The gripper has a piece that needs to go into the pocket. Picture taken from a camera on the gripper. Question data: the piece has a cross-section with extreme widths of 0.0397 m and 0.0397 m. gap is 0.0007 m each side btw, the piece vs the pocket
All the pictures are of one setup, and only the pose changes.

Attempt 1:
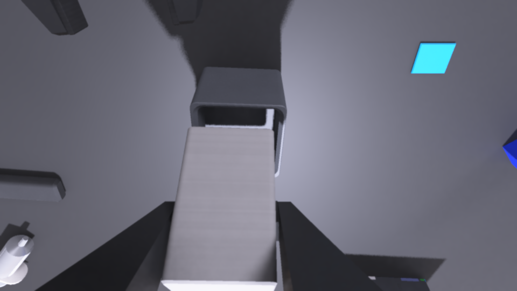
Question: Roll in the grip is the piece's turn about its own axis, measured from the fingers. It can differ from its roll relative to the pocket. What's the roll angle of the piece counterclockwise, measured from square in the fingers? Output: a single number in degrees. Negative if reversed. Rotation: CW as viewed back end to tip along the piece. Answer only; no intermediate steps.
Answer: -1

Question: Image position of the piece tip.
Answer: [232, 150]

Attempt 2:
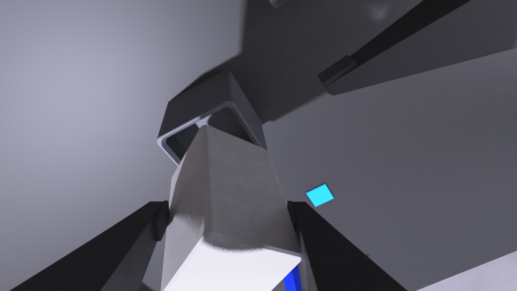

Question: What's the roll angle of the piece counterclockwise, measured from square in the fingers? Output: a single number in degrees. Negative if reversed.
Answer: -31

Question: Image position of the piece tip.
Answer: [220, 164]
